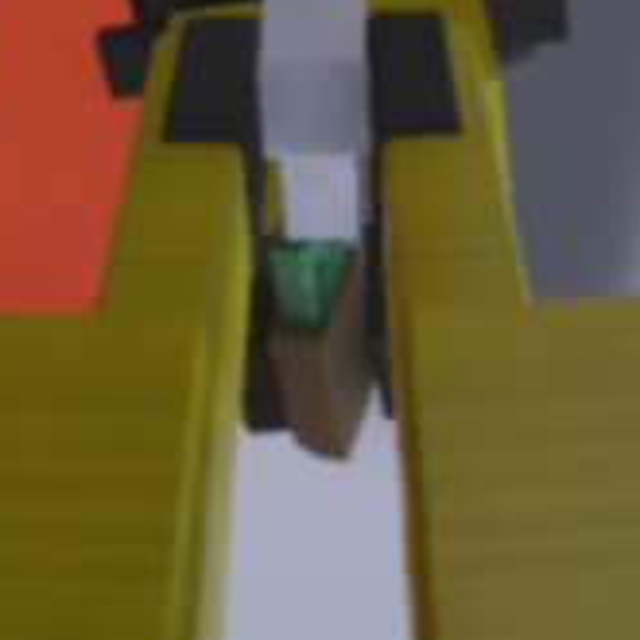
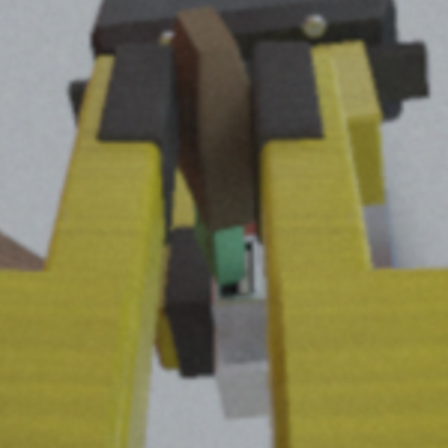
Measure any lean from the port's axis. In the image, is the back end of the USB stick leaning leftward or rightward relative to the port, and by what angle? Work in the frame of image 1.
Rightward, 5°
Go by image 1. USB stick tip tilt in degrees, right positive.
-5
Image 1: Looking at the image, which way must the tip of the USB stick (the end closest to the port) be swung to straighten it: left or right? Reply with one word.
right
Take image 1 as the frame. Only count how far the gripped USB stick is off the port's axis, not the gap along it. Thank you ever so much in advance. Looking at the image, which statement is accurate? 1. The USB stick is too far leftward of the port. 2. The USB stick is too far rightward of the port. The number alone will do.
1
